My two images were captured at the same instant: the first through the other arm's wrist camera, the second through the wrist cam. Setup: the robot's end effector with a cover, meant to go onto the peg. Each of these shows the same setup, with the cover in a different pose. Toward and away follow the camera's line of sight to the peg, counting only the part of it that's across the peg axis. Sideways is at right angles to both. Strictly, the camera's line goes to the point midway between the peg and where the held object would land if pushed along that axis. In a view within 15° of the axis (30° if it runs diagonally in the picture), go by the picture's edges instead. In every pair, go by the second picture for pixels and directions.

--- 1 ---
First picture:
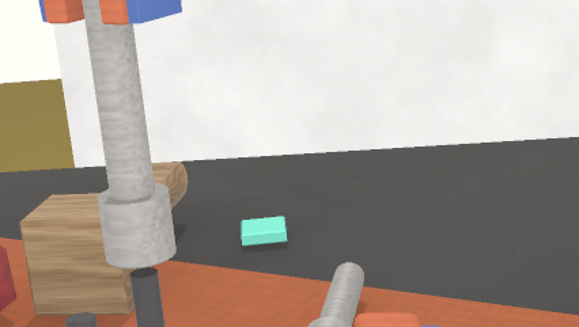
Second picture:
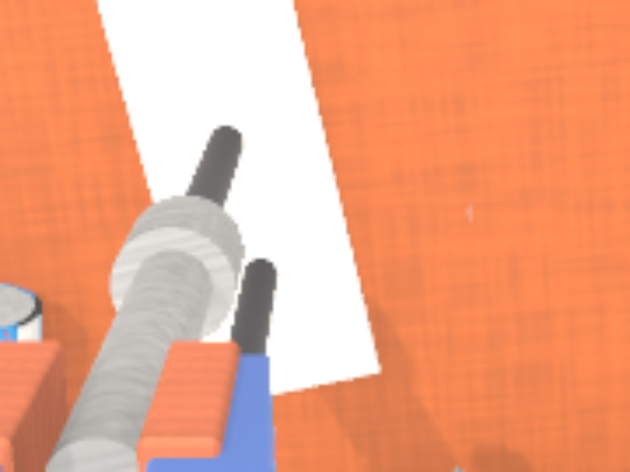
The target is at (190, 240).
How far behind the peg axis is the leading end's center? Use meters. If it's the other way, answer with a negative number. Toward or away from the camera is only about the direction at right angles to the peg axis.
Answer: 0.0000
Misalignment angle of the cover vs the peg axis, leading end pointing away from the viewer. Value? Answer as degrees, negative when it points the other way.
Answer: 0
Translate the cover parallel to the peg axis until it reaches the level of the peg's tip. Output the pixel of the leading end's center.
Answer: (190, 240)
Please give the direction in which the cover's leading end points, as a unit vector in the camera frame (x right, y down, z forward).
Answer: [-0.01, -0.29, 0.96]

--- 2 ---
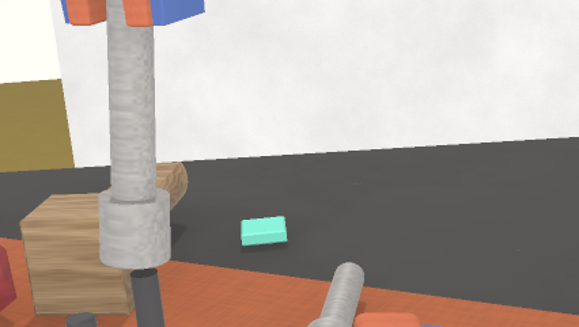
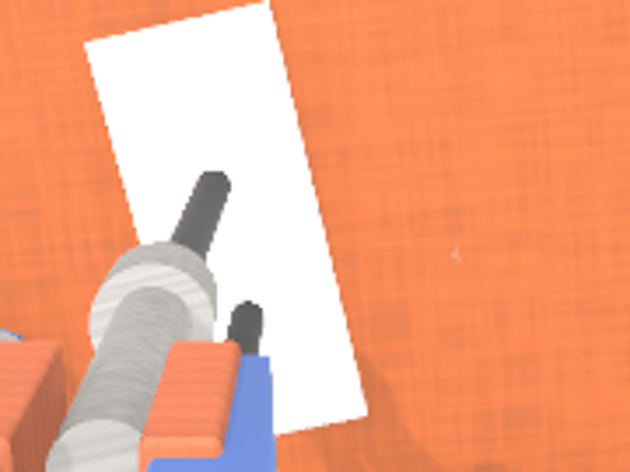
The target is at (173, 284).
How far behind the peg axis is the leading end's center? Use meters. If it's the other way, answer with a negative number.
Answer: 0.0011
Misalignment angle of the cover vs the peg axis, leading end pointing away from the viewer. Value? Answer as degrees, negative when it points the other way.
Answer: 6
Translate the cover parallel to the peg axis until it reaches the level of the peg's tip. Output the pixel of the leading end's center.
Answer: (164, 289)
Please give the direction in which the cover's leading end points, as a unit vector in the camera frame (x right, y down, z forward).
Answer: [-0.07, -0.17, 0.98]

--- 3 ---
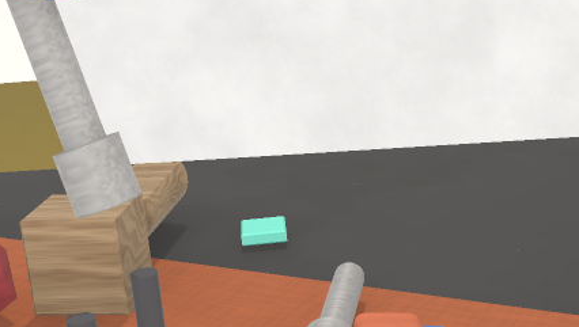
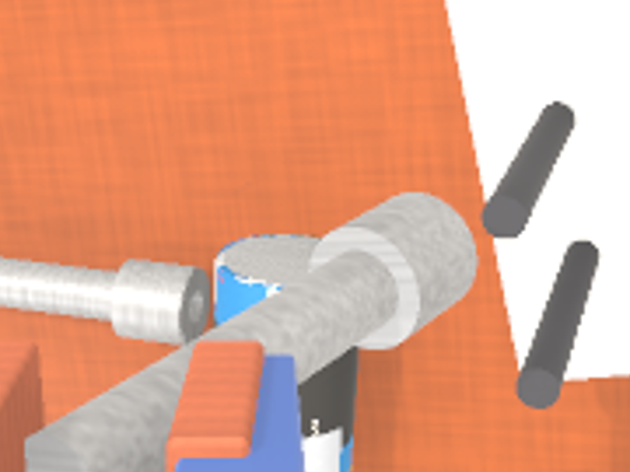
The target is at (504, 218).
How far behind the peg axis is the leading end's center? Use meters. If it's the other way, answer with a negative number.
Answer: 0.0035
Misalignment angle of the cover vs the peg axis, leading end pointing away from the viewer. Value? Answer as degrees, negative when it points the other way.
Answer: -10
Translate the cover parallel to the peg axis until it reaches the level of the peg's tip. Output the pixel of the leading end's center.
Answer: (448, 214)
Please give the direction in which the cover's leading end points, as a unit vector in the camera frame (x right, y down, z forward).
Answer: [0.54, -0.29, 0.79]

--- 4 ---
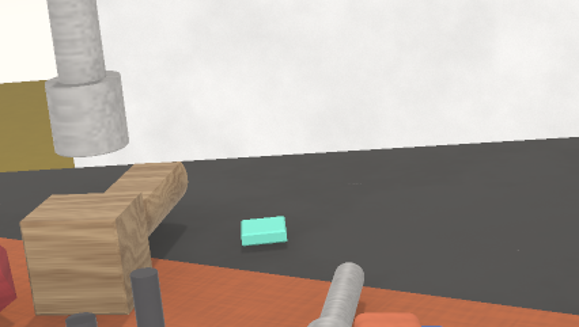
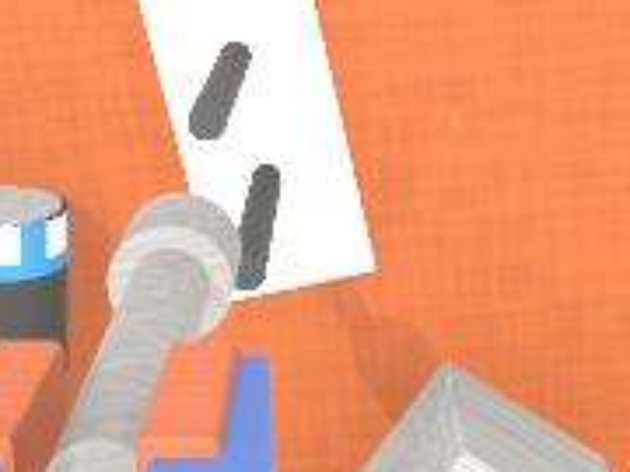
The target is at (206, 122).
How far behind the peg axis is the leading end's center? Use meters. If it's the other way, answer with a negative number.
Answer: 0.0084
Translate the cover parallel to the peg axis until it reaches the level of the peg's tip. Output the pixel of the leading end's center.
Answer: (207, 181)
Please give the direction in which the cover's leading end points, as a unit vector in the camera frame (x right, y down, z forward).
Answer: [-0.01, -0.30, 0.95]
